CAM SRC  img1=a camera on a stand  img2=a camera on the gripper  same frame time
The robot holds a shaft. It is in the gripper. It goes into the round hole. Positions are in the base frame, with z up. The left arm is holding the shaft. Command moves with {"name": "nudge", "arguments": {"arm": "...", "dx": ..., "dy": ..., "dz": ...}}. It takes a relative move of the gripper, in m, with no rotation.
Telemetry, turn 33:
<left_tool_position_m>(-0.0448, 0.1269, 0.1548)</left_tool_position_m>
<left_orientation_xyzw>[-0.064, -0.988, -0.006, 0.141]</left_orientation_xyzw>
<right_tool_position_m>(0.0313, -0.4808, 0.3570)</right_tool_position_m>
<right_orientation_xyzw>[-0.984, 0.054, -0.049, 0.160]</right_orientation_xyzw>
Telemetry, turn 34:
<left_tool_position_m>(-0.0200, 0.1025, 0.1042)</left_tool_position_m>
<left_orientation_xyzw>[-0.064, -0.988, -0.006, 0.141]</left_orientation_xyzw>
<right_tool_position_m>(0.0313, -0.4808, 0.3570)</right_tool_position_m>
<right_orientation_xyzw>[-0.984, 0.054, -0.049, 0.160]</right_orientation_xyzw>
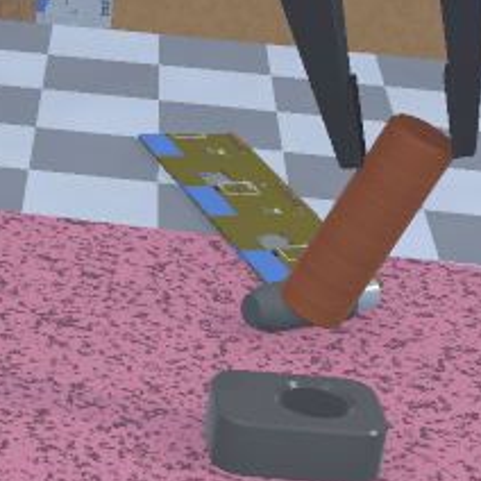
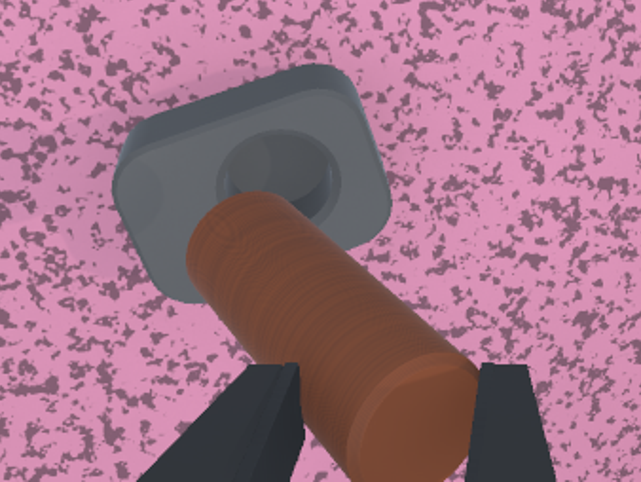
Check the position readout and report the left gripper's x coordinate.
-0.0200 m

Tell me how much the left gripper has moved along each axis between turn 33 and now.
(0.0248, -0.0244, -0.0506)

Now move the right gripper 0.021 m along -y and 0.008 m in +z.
{"name": "nudge", "arguments": {"arm": "right", "dx": 0.0000, "dy": -0.0210, "dz": 0.0080}}
